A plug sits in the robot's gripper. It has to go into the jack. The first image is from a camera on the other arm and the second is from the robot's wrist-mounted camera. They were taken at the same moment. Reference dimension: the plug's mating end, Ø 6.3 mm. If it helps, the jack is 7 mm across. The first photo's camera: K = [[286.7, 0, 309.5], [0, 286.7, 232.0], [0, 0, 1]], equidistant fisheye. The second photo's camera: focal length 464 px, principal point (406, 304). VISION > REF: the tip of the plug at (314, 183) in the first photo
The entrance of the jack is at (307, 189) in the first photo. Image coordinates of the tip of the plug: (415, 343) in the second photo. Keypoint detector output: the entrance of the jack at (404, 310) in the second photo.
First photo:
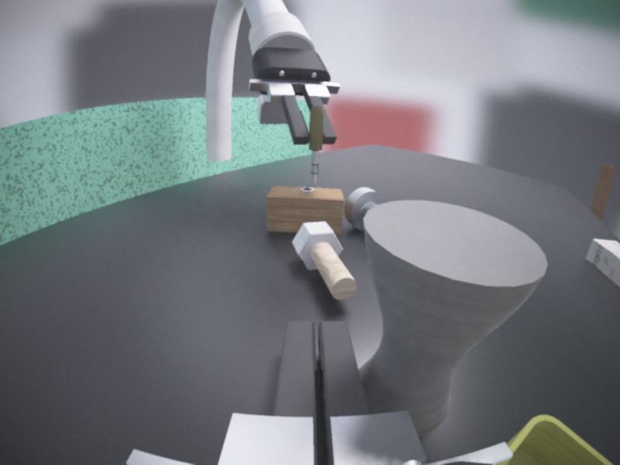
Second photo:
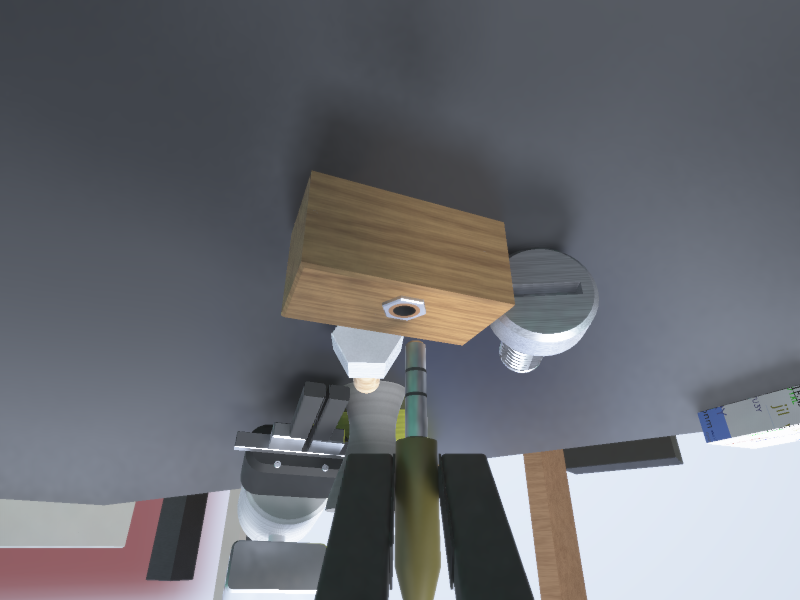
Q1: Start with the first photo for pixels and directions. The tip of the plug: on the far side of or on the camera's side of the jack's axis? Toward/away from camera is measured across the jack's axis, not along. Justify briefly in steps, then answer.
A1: The first photo: leading end at (314, 183), jack at (307, 189)
The second photo: leading end at (415, 343), jack at (404, 310)
Let g be the gap along the axis, d the offset away from the first photo's camera, and s the offset to the right in the first photo
s ≈ 5.7 mm
In the first photo it looks 5.7 mm out along the axis: 0.96 g + 0.27 d = 5.7
In the second photo it looks 10.1 mm out along the axis: 0.89 g - 0.43 d + 0.16 s = 10.1
Solving: g = 7.6 mm, d = -5.7 mm
So: camera's side
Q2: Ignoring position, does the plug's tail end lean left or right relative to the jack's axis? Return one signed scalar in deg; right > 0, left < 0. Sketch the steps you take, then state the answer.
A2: Leading end at (314, 183)
50 mm back along its center line: (316, 126)
If it were straight, that would be at (316, 126)
The difference has a component of 0.5 px left
At about 1.19 px/mm, that's 0.5 / 1.19 = 0.4 mm
Its tail end leans asin(0.4 / 50) = 0° that way
So: 0
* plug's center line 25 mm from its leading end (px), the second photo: (416, 423)
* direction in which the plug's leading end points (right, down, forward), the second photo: [0.00, -0.88, 0.47]
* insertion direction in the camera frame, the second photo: [-0.01, -0.88, 0.47]
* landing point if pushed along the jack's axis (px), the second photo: (414, 321)
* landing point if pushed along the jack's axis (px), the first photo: (313, 191)
